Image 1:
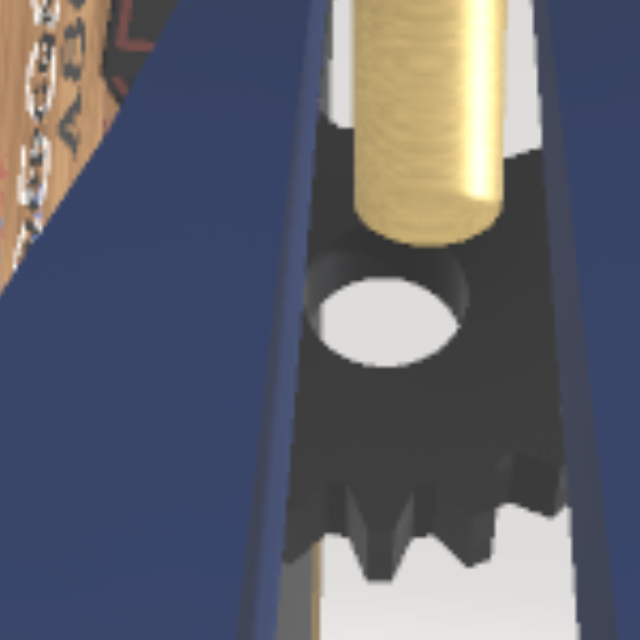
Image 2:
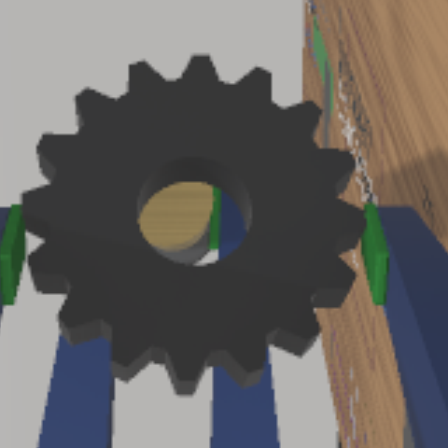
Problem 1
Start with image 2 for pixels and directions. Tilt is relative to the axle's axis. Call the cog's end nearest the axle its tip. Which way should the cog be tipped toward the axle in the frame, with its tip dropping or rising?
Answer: rising
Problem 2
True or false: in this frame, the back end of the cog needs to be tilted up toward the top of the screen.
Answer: False
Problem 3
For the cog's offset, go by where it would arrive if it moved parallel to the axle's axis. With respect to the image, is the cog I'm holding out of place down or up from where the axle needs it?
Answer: down
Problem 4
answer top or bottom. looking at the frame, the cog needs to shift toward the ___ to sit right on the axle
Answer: top
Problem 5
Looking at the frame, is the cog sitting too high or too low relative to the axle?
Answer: Too low
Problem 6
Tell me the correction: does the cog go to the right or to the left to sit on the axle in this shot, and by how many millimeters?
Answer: To the left, 4 millimeters
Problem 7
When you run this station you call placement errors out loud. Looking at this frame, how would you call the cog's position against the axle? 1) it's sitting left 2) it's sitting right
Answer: 2
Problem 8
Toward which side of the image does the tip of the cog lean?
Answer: Left
